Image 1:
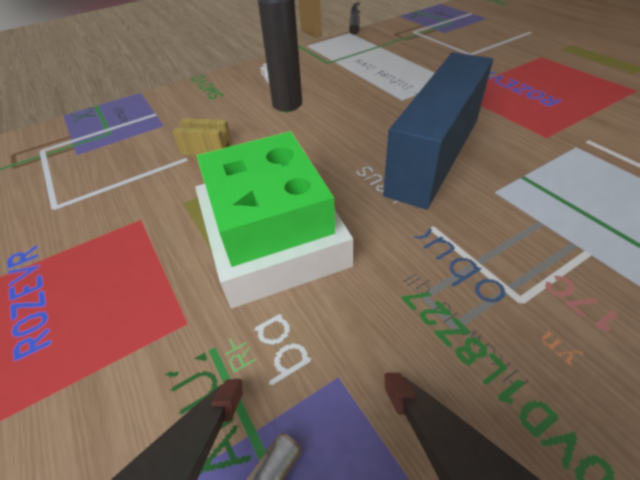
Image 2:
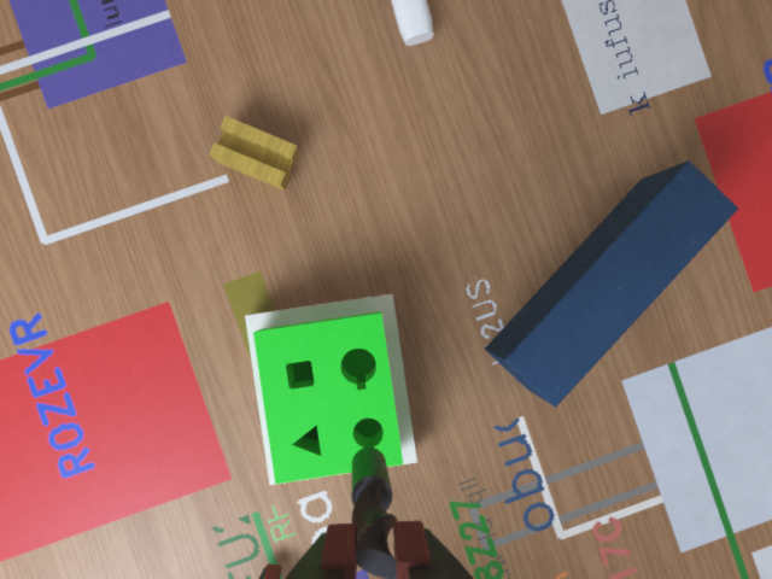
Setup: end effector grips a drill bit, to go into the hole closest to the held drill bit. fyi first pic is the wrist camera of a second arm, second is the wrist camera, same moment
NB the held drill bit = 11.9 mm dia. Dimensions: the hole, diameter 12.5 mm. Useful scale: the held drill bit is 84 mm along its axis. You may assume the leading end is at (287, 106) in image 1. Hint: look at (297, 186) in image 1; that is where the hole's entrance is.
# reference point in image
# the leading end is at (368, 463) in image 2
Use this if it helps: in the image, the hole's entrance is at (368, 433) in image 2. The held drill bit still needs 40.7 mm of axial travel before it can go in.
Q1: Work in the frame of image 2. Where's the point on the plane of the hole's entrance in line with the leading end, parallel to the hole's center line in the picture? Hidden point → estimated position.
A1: (368, 436)
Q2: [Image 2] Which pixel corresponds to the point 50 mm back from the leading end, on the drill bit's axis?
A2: (373, 511)
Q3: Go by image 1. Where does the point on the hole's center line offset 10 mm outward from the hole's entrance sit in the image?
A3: (295, 168)
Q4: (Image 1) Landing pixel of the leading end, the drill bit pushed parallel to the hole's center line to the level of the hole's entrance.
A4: (297, 188)
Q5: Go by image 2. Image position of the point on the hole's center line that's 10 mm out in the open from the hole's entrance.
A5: (368, 438)
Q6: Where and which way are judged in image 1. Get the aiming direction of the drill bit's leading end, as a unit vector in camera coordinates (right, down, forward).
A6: [0.04, 0.69, 0.72]
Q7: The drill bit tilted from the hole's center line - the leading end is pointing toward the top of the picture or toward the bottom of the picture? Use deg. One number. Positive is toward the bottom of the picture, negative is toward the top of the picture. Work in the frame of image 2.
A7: 1
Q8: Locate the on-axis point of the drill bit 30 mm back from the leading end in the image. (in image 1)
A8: (278, 21)
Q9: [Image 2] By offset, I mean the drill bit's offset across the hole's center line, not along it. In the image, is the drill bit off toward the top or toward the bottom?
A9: Bottom
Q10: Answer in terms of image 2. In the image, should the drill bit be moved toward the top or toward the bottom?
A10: Top
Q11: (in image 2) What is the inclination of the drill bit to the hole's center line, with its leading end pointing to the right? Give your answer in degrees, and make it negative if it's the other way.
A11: -1
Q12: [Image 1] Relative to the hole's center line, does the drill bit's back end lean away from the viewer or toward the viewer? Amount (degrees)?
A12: away, 1 degree
